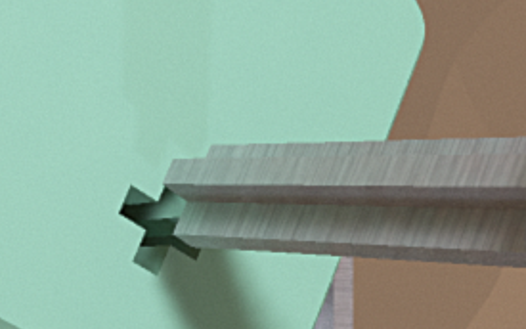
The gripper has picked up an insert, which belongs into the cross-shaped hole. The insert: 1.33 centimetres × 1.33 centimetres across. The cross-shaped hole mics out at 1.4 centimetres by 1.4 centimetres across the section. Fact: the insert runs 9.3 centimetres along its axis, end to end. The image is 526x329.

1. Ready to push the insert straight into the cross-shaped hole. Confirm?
Not yet. Tilt the insert's back end 5° up in the image and 6° towards the camera, pivoting on its leading end. Move the insert 0.003 m down in the image and 0.001 m towards the camera. Then guide it straight in.
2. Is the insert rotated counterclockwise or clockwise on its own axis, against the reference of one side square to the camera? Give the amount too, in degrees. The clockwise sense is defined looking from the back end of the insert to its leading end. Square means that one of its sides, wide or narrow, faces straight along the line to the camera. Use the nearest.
28° clockwise
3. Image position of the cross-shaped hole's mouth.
(164, 223)
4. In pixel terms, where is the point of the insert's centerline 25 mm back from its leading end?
(334, 198)
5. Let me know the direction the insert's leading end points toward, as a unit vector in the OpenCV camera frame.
[-0.63, -0.10, 0.77]
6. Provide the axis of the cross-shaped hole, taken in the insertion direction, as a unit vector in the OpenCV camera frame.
[-0.54, -0.03, 0.84]
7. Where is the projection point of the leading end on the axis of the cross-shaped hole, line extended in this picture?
(193, 220)
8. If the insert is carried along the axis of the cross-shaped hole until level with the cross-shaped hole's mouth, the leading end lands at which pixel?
(168, 199)
